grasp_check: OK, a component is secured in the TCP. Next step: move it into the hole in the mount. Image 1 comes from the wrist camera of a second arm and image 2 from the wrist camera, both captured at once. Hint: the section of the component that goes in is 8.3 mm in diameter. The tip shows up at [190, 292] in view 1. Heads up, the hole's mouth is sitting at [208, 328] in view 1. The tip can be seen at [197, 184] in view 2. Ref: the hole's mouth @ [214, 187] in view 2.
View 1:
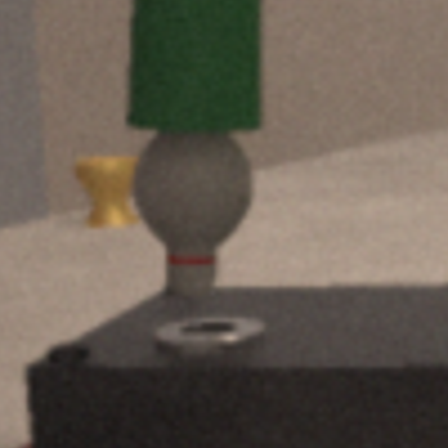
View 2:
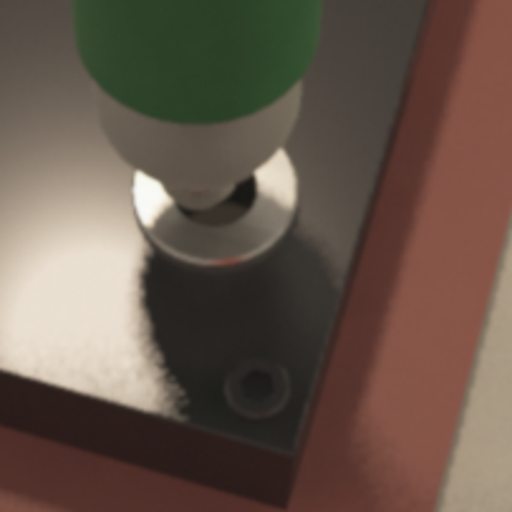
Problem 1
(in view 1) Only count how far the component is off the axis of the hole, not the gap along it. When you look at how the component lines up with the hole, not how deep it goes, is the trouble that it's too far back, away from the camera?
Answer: Yes

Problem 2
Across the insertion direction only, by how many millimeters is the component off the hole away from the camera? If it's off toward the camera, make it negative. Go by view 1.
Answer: +2 mm

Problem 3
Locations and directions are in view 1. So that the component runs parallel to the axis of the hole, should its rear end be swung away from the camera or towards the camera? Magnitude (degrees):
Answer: 1.3 deg away

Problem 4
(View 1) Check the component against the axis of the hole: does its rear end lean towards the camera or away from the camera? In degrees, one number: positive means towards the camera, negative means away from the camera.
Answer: 1.3

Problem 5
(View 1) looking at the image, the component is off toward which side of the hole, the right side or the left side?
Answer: the left side

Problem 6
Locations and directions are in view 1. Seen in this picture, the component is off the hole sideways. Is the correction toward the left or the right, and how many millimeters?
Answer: Toward the right, 3 mm

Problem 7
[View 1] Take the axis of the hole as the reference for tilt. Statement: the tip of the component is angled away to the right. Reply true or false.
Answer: false

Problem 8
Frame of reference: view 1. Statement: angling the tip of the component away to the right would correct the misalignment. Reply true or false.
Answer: true
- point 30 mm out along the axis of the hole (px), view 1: [196, 143]
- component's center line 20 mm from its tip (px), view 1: [193, 169]
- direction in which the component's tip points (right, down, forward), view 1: [-0.02, 0.99, 0.10]
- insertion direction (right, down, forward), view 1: [0.07, 0.99, 0.08]
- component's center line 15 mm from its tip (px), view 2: [196, 100]
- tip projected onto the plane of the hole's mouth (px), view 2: [198, 209]
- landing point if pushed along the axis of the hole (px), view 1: [192, 327]

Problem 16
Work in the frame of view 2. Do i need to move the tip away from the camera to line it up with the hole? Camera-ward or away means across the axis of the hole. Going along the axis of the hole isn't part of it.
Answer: yes
